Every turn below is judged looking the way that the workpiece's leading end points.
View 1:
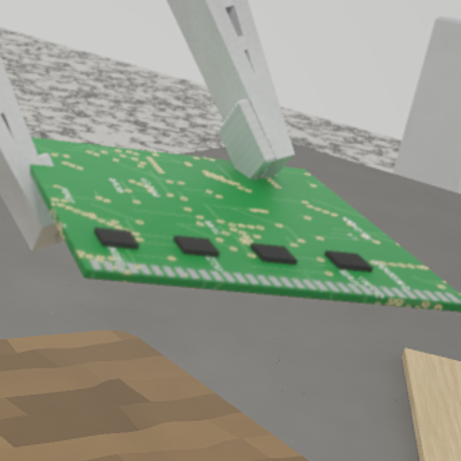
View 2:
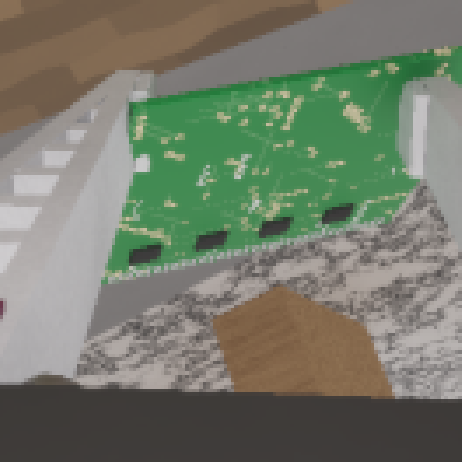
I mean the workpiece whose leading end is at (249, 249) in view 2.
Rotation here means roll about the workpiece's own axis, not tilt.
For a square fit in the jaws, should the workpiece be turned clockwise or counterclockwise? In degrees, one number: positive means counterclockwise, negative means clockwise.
-19
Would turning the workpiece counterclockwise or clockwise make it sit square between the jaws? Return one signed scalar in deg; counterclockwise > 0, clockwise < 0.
-19
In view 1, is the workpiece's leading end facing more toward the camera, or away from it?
Toward
